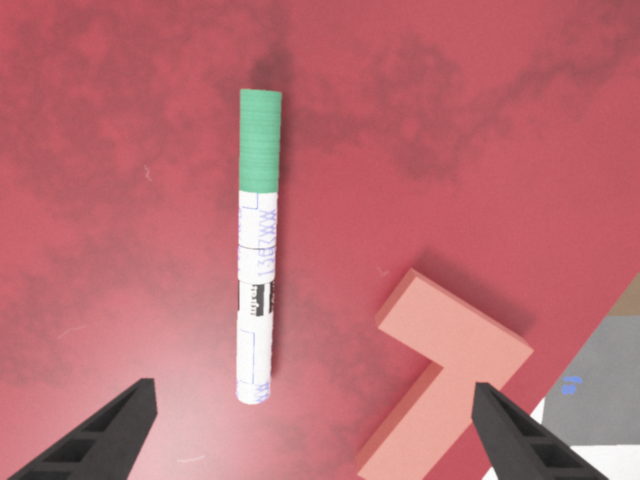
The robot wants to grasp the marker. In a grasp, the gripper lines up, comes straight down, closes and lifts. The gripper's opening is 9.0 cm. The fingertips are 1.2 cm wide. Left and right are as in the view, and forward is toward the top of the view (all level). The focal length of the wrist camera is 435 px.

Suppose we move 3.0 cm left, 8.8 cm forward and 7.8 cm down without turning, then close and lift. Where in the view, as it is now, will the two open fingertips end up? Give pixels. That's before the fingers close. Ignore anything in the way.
(129, 86) and (353, 90)

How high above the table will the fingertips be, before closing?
0.7 cm

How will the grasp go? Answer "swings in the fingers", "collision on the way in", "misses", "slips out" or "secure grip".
secure grip

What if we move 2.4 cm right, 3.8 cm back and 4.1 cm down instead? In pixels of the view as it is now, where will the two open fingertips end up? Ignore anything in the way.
(262, 413) and (487, 416)
